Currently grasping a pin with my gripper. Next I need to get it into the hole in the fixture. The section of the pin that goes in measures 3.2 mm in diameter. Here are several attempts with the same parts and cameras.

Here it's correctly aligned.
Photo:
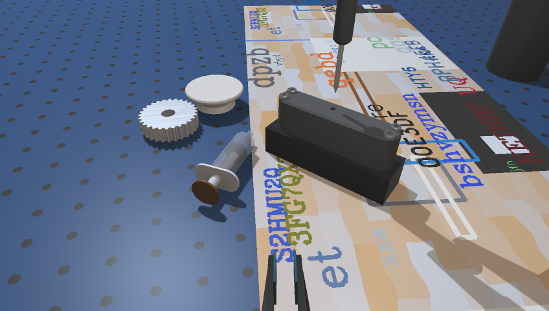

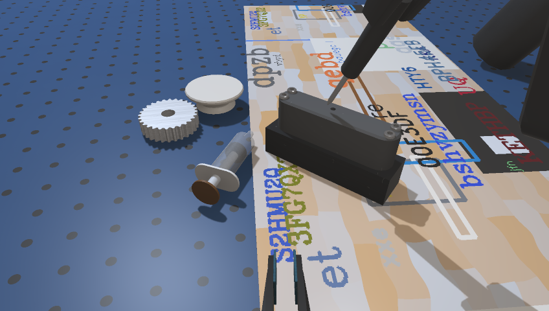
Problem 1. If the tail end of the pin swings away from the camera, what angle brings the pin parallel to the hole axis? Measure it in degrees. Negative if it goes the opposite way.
23.1

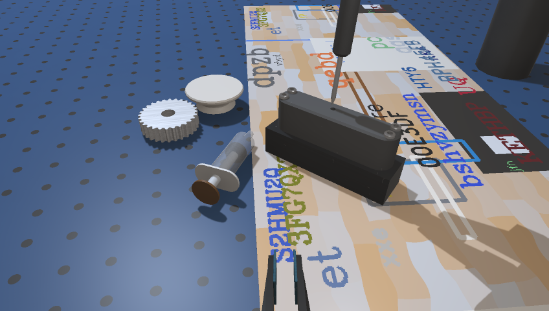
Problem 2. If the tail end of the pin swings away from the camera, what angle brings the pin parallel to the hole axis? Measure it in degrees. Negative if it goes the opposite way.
-7.1

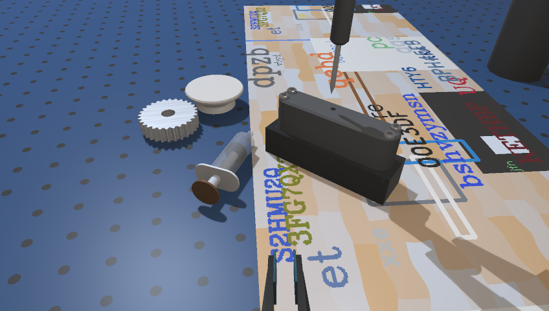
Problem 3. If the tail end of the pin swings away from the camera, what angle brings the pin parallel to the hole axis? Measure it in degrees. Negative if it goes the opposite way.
-0.4

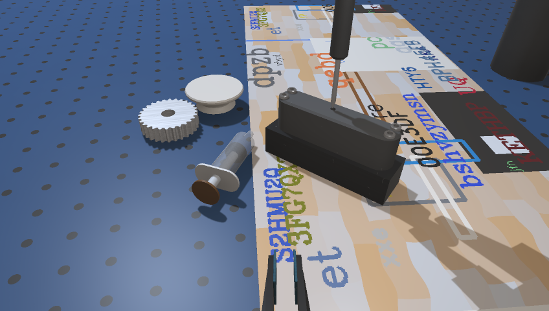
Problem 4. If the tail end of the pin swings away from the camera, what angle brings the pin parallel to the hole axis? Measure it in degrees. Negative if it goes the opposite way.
-6.9

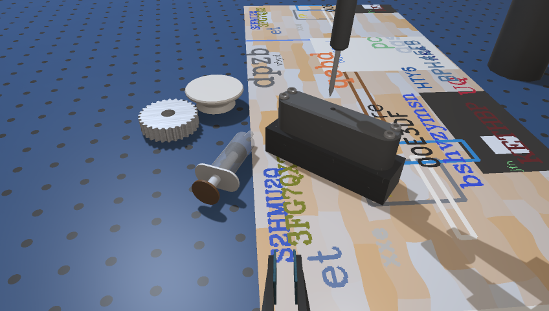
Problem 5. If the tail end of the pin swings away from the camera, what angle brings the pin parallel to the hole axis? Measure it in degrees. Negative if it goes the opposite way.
0.4

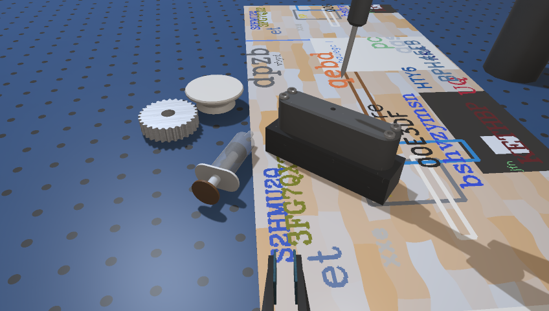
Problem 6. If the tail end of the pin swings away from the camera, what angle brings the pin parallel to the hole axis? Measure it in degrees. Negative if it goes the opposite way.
-3.2

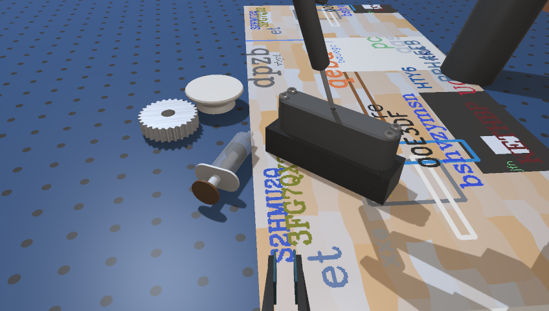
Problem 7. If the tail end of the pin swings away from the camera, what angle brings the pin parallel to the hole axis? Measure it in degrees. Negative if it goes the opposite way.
9.5
